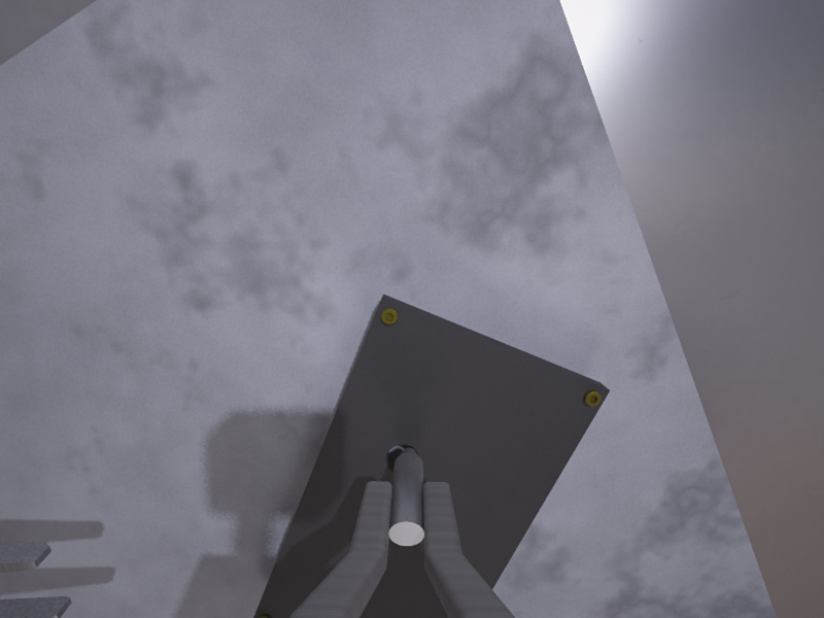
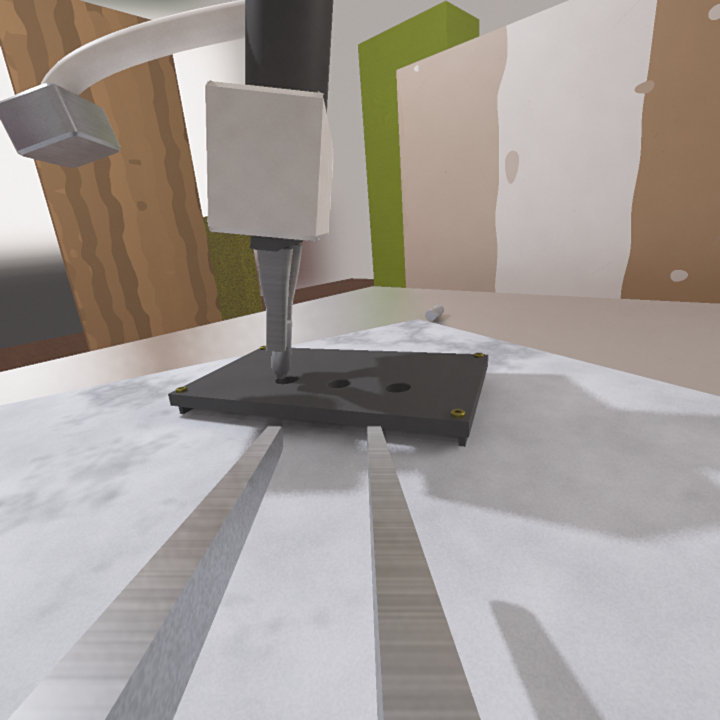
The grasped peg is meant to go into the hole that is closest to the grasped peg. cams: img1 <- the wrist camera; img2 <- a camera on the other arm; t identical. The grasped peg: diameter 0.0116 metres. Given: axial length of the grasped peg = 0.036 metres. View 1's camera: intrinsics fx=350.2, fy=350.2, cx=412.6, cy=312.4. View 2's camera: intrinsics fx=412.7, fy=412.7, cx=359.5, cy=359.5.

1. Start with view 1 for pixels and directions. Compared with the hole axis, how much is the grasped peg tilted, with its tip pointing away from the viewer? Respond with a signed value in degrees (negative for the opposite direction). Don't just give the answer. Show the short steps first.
If it were straight, the grasped peg would be seen about 35° from end-on
It's seen about 44° from end-on
Its rear end leans 44 - 35 = 9° away from the viewer, so its tip points toward the viewer
So: -9
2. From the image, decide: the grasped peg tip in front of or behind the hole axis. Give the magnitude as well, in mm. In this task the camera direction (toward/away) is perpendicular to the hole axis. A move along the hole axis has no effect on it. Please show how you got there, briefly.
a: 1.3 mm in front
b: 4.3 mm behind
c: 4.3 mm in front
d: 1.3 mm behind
View 1: tip at (409, 451), hole at (402, 459)
View 2: tip at (280, 377), hole at (287, 379)
Let g be the gap along the axis, d the offset away from view 1's camera, and s the offset to the right in view 1
s ≈ 2.6 mm
In view 1 it looks -3.2 mm out along the axis: 0.59 g + 0.81 d - 0.01 s = -3.2
In view 2 it looks 1.7 mm out along the axis: 0.94 g - 0.08 d + 0.32 s = 1.7
Solving: g = 0.6 mm, d = -4.3 mm
So: c
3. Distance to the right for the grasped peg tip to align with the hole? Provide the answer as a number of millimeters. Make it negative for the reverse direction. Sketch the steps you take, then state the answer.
Tip at (409, 451), hole at (402, 459)
Gap along the axis ≈ 0.5 mm
Pushed straight in, it lands at (409, 451)
Its miss has a component of 6.2 px to the right
Scale that way ≈ 2.36 px/mm
Offset = 6.2 / 2.36 = 2.6 mm
So: -2.6
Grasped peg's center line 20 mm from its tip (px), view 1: (407, 492)
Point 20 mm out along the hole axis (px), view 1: (400, 494)
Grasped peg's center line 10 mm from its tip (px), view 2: (281, 362)
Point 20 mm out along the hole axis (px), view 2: (282, 348)
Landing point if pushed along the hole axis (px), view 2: (280, 378)
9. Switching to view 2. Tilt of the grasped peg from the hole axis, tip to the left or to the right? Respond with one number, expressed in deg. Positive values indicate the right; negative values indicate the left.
-9
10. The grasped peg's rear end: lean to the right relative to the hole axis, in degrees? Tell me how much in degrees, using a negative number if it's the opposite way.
9
